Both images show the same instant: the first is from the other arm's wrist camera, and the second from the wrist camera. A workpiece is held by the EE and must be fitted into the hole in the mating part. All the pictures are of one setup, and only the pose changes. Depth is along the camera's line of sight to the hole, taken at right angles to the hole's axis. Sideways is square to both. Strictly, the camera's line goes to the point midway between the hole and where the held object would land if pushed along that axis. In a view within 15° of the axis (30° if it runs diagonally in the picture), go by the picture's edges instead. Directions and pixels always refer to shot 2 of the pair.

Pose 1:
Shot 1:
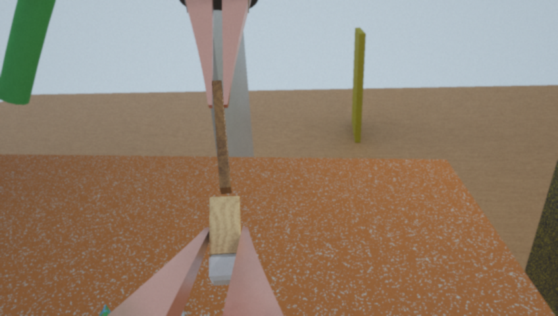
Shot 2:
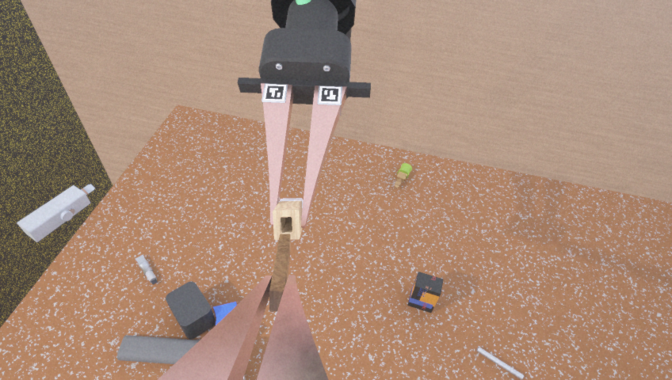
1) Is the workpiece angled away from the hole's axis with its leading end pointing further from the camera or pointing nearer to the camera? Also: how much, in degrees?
0.3° nearer
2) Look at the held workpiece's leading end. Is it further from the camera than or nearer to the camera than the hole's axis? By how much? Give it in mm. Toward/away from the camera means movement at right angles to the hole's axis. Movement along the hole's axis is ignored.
6.7 mm further
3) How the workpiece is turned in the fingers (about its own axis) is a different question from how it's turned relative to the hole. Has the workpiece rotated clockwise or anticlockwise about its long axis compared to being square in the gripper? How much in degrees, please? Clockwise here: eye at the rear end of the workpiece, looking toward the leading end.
1.4° clockwise
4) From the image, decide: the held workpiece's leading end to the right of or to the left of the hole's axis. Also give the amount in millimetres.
2.8 mm right
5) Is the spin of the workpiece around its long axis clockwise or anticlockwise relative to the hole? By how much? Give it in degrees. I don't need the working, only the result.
2.2° clockwise
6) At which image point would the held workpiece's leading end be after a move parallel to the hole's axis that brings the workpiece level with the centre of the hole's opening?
(286, 236)

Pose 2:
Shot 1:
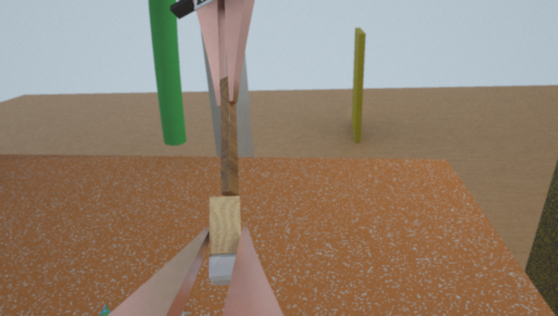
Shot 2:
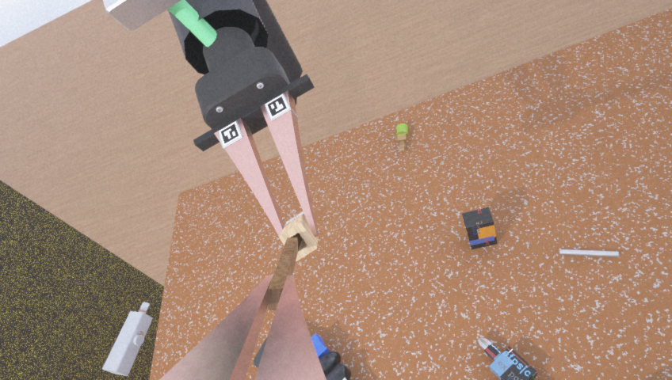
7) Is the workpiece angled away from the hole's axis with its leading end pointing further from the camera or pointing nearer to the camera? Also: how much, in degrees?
0.4° nearer
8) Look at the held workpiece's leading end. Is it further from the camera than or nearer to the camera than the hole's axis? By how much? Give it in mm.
1.3 mm further
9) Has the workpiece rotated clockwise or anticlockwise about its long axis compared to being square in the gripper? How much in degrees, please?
0.0°
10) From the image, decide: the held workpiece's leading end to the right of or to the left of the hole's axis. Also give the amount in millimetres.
2.7 mm left
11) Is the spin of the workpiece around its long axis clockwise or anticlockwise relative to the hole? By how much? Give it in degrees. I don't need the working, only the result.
32.2° clockwise
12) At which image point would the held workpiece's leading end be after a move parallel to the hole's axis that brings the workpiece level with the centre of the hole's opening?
(293, 243)

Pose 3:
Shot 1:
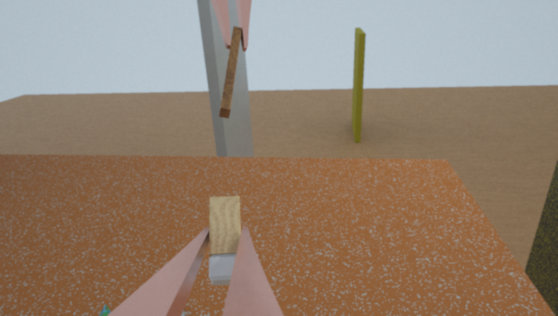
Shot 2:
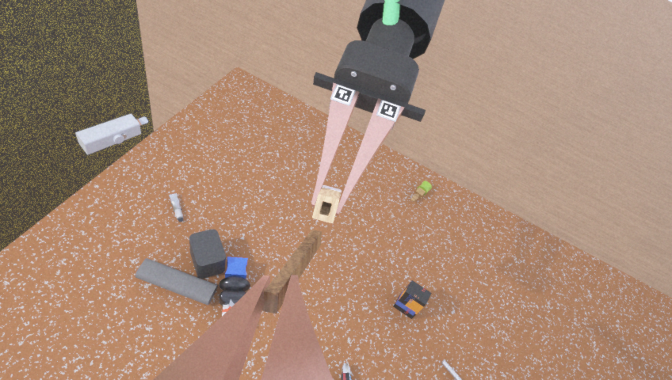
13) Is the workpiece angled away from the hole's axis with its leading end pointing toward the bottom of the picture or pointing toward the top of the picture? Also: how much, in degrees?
3.1° up
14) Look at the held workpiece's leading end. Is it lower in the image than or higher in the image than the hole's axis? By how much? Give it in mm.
3.3 mm lower
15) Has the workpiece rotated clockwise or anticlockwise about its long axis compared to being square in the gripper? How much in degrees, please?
5.8° clockwise
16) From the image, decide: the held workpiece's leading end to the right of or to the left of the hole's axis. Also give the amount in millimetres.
1.1 mm left
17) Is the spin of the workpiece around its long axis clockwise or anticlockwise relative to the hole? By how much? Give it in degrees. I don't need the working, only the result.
9.4° anticlockwise
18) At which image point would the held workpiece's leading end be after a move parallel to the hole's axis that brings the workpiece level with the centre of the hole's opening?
(324, 213)

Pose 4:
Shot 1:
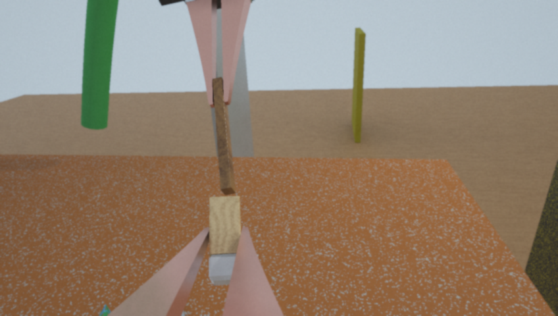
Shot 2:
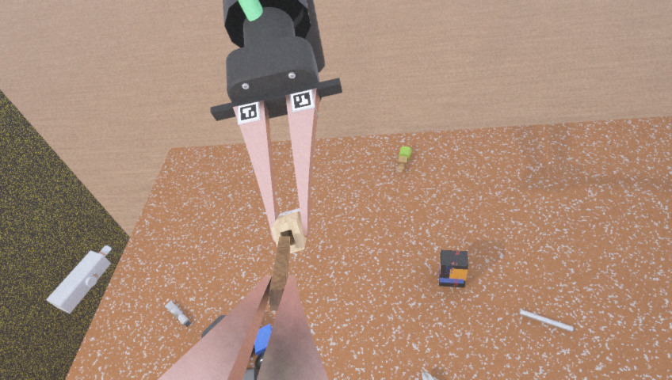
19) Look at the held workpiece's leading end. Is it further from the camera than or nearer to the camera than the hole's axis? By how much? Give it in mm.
1.6 mm further
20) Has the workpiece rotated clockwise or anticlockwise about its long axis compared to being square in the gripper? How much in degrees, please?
0.0°
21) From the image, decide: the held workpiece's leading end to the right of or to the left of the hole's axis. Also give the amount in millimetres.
0.8 mm left
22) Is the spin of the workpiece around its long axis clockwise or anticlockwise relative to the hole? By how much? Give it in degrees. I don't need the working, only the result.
15.6° clockwise
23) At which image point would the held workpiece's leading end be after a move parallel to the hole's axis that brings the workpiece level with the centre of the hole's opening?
(285, 240)

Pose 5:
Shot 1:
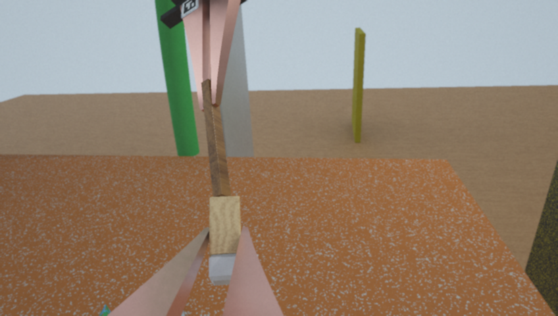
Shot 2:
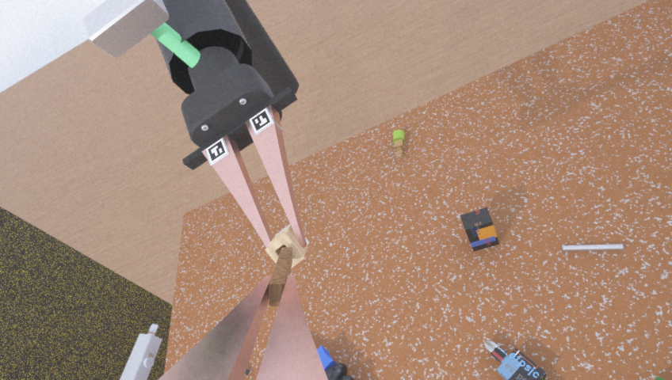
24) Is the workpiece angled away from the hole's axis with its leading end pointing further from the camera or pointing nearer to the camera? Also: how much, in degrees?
5.2° further
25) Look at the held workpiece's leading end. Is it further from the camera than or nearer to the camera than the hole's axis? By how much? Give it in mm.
1.1 mm nearer
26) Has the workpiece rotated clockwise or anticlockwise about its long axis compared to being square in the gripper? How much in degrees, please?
0.0°
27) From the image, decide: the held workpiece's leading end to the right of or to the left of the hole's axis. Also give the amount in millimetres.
1.4 mm right
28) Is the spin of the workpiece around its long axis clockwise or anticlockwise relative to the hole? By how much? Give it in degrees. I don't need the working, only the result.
36.2° clockwise
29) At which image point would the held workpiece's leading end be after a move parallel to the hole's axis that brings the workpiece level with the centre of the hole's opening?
(287, 253)

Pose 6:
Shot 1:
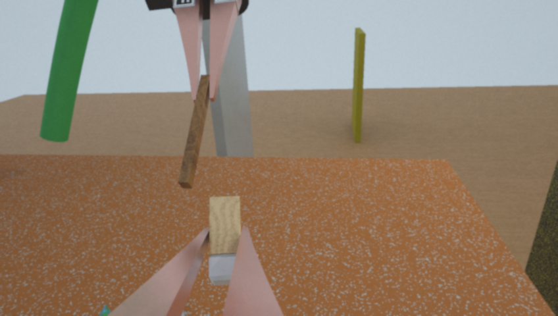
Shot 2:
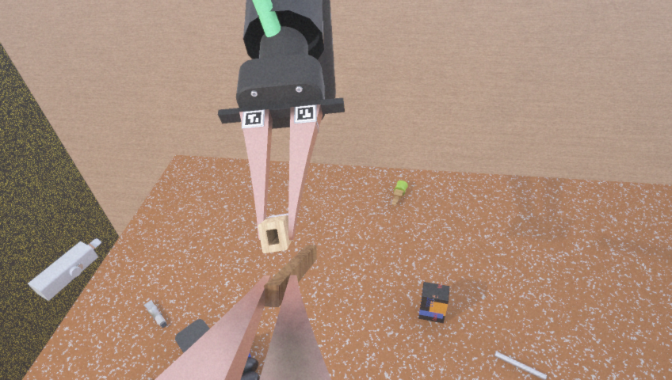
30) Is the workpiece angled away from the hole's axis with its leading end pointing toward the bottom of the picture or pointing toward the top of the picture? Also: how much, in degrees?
0.9° up
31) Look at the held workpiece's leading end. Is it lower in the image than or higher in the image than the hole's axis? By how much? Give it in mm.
6.2 mm lower
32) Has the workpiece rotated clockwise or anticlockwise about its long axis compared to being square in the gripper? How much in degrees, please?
0.0°
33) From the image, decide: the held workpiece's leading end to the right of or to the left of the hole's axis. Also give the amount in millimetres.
24.4 mm right
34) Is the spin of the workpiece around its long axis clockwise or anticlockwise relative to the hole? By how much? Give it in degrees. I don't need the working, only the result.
8.3° clockwise
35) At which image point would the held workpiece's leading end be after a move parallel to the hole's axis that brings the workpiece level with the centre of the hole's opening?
(312, 247)
